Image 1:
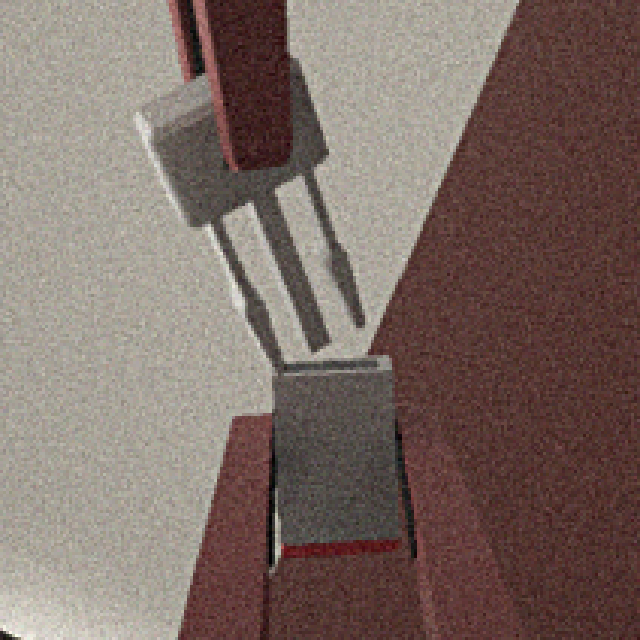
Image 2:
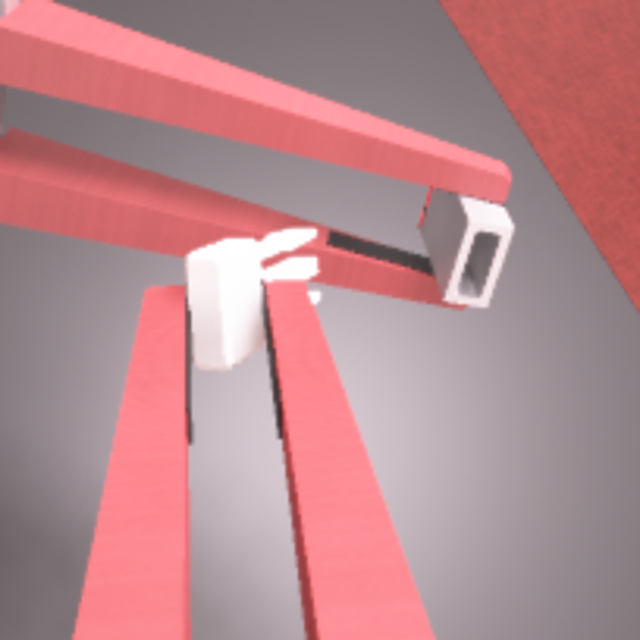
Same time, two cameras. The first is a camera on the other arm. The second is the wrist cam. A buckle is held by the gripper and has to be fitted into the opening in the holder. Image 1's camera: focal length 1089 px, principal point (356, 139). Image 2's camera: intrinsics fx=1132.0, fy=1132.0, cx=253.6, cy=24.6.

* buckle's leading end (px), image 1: (315, 340)
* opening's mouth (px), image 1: (332, 365)
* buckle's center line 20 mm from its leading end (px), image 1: (275, 239)
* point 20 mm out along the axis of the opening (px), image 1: (327, 257)
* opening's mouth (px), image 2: (478, 265)
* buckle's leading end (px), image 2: (306, 264)
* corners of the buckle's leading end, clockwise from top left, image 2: (292, 228), (315, 228), (320, 300), (297, 299)
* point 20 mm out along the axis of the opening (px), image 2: (500, 317)
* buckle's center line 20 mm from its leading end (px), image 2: (267, 283)
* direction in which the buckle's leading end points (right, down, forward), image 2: [0.43, 0.01, 0.91]
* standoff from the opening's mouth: 15 mm
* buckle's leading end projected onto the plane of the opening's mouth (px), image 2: (300, 225)
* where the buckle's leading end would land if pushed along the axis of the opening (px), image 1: (320, 445)

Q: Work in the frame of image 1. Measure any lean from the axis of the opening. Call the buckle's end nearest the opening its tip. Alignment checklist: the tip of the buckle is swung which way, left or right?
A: right

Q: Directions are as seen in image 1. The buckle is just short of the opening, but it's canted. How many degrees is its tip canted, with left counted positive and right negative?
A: -13°

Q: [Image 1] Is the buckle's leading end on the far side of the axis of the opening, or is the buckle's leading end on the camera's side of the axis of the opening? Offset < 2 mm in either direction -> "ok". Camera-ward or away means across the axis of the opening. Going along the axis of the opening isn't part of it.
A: camera's side

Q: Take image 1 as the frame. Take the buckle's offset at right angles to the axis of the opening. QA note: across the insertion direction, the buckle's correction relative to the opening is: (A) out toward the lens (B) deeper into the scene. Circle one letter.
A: B

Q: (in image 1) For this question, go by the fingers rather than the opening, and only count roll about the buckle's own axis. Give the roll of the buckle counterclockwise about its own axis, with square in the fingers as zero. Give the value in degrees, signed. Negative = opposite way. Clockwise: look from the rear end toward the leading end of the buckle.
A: 1

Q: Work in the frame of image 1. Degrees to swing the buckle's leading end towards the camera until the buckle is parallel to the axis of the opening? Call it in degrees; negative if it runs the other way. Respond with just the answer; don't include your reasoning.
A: 33

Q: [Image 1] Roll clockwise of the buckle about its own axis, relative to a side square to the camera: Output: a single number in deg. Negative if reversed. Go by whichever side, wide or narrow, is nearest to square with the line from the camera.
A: -11

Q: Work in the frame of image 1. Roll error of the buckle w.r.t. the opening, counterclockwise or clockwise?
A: counterclockwise

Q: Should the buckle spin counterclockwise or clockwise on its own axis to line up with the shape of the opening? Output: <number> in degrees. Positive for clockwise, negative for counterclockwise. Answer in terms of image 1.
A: 21
